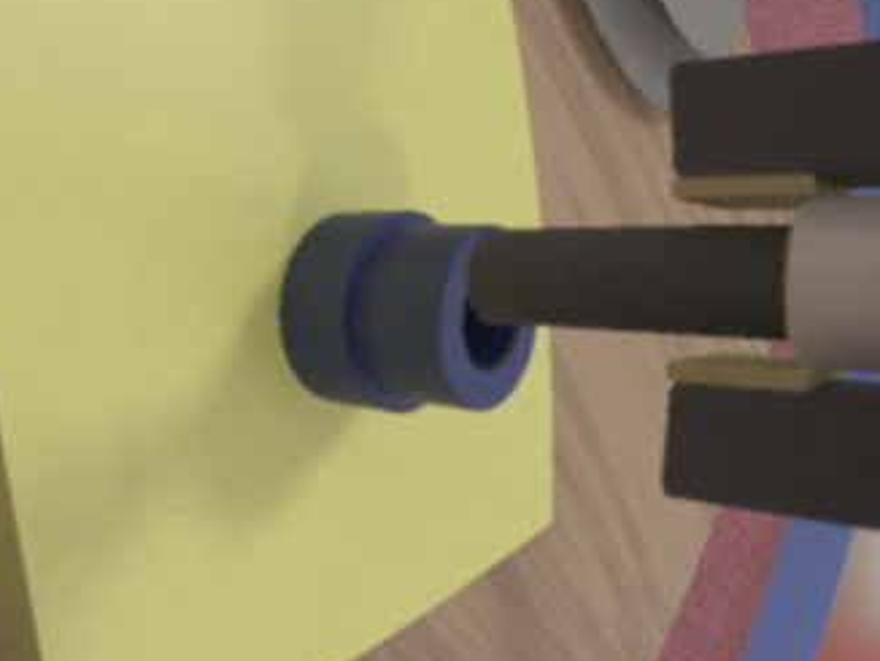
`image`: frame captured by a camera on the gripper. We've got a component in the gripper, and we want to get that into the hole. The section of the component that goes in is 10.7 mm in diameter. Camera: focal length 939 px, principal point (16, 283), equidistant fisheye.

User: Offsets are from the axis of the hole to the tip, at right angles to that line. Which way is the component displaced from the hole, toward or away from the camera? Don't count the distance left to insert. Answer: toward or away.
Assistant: toward
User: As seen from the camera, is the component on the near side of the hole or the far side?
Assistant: near
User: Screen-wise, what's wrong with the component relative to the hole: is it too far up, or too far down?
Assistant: It's too far up on the screen.
